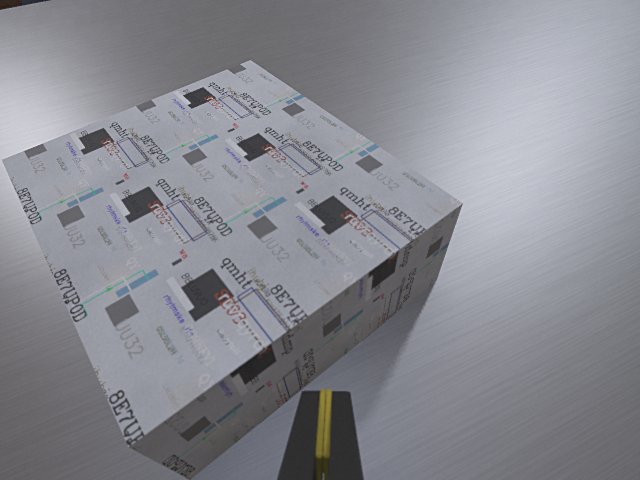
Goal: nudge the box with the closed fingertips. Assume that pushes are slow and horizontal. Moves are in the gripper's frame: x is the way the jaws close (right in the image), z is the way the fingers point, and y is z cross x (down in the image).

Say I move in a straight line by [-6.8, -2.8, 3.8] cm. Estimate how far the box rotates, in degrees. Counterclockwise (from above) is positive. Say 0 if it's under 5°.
-20

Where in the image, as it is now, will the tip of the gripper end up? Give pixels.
[167, 280]

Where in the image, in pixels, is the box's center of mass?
[227, 222]

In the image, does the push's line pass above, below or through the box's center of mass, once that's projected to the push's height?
Below it

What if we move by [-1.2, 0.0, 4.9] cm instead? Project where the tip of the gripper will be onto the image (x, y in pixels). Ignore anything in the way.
[303, 329]

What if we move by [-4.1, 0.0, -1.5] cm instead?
[189, 429]

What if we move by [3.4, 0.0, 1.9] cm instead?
[416, 369]
